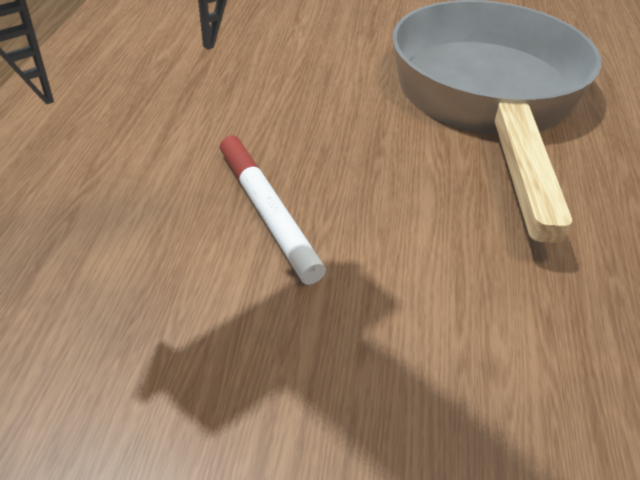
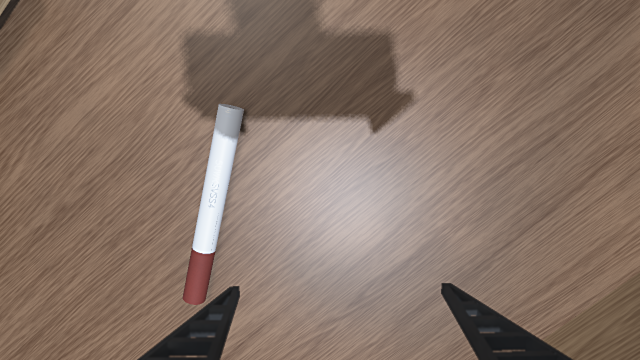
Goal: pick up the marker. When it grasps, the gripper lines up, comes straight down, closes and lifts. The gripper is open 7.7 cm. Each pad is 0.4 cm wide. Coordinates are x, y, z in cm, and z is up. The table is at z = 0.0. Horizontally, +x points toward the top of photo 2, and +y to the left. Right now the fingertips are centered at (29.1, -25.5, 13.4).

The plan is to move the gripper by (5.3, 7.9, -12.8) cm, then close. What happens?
It's held firmly, and lifts cleanly.
